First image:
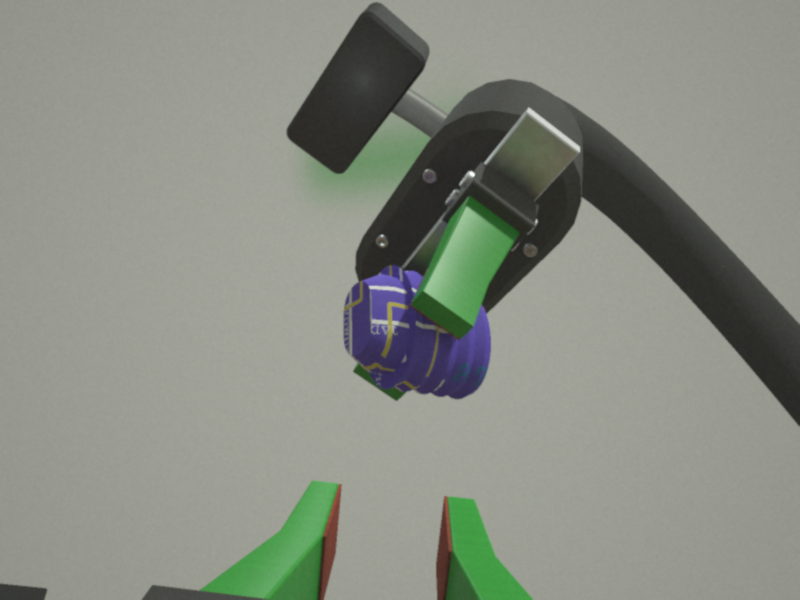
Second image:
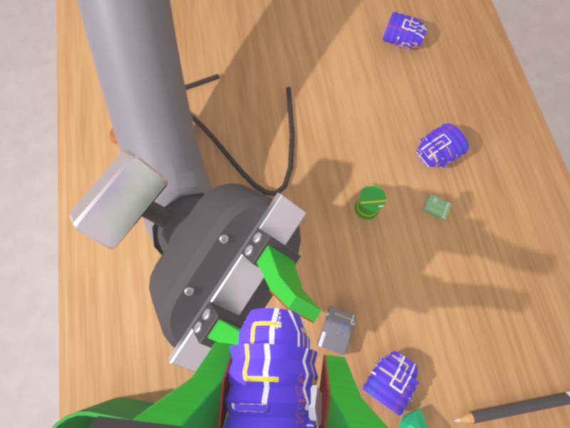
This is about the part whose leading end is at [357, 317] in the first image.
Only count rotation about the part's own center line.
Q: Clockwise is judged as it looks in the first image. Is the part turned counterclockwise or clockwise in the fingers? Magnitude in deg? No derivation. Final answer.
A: clockwise, 17.5°
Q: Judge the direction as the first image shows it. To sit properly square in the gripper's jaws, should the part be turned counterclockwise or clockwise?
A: counterclockwise
